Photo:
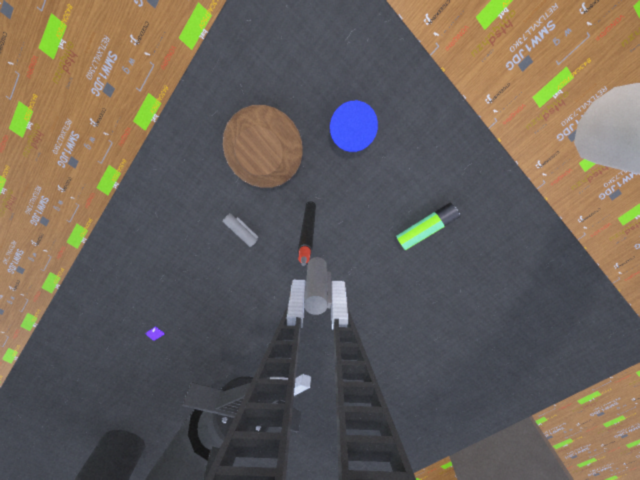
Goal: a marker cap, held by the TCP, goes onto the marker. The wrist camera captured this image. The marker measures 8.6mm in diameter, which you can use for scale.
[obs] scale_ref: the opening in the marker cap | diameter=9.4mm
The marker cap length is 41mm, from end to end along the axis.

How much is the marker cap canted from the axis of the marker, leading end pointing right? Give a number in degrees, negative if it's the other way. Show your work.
Leading end at (317,265)
30 mm back along its center line: (316,292)
If it were straight, that would be at (315,293)
The difference has a component of 0.2 px right
At about 1.78 px/mm, that's 0.2 / 1.78 = 0.1 mm
Its rear end leans asin(0.1 / 30) = 0° that way
Final answer: 0

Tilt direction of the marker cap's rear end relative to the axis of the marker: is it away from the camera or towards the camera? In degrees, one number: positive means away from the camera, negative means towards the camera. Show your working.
Leading end at (317,265)
30 mm back along its center line: (316,292)
If it were straight, that would be at (315,293)
The difference has a component of 0.3 px towards the camera
At about 1.45 px/mm, that's 0.3 / 1.45 = 0.2 mm
Its rear end leans asin(0.2 / 30) = 0° that way
Final answer: 0

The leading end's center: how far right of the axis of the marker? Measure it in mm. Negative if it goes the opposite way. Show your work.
Leading end at (317,265), marker at (303,264)
Gap along the axis ≈ 8.5 mm
Pushed straight on, it lands at (317,258)
Its miss has a component of 13.7 px right
Scale that way ≈ 1.45 px/mm
Offset = 13.7 / 1.45 = 9.4 mm
Final answer: 9.4

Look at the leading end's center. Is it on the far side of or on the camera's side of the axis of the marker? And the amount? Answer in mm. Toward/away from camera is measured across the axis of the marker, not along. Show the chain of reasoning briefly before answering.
Leading end at (317,265), marker at (303,264)
Gap along the axis ≈ 8.5 mm
Pushed straight on, it lands at (317,258)
Its miss has a component of 6.8 px towards the camera
Scale that way ≈ 1.25 px/mm
Offset = 6.8 / 1.25 = 5.4 mm
Final answer: 5.4 mm to the camera's side

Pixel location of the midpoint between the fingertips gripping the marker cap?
(318,285)

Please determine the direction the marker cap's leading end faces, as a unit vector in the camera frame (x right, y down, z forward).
[0.01, -0.44, 0.90]
